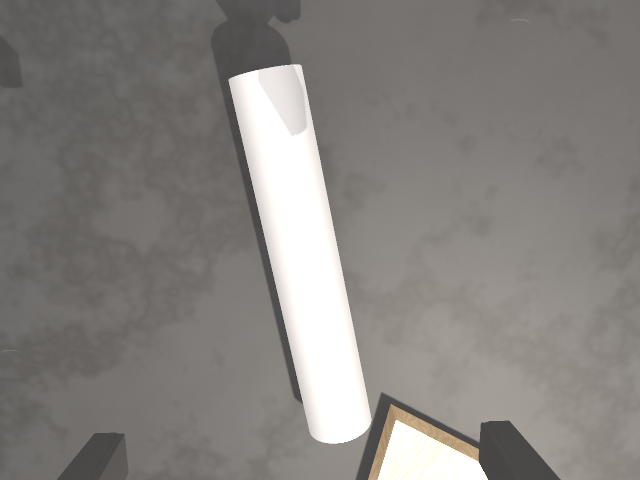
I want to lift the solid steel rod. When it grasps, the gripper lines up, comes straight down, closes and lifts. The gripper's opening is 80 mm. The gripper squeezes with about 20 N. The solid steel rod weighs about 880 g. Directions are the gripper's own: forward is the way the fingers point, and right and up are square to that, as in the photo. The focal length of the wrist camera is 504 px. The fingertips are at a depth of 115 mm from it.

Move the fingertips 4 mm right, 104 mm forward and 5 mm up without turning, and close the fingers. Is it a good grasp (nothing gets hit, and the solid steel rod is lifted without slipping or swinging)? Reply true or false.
false

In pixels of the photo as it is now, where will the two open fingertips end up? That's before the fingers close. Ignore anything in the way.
(216, 286) and (404, 282)

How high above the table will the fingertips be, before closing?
23 mm

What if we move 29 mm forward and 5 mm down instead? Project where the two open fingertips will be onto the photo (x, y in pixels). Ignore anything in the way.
(163, 402) and (443, 394)

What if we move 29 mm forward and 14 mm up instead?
(159, 343) and (447, 336)

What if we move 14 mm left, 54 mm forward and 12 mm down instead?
(141, 384) and (379, 377)
